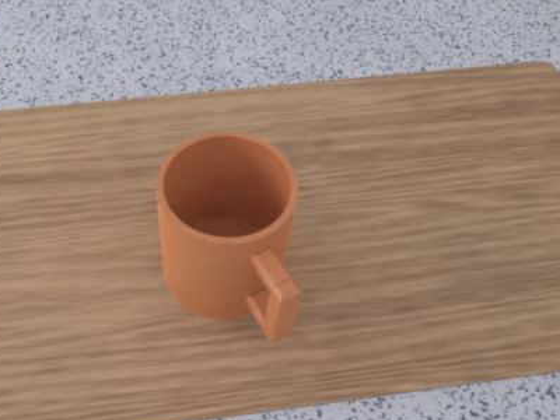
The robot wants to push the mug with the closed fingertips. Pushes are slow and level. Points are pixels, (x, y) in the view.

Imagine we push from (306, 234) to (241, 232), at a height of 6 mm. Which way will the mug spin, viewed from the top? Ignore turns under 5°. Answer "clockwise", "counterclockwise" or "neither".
counterclockwise
